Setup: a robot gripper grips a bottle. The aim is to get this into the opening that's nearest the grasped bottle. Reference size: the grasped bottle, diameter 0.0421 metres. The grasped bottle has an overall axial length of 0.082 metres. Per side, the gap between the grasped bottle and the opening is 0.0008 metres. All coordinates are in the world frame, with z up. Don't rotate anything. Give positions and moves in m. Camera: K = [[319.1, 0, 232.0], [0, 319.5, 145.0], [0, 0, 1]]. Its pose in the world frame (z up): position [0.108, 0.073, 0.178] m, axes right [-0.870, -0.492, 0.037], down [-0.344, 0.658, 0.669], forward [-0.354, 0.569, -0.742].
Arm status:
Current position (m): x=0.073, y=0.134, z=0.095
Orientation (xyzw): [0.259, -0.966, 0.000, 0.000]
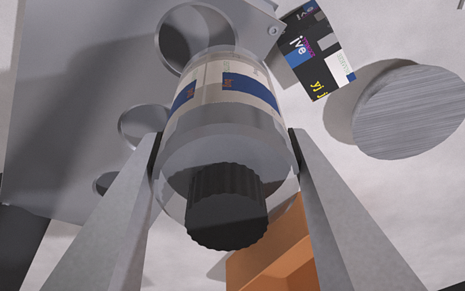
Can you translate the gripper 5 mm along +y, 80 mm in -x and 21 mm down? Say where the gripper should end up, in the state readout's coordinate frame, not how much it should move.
x=-0.007, y=0.139, z=0.074
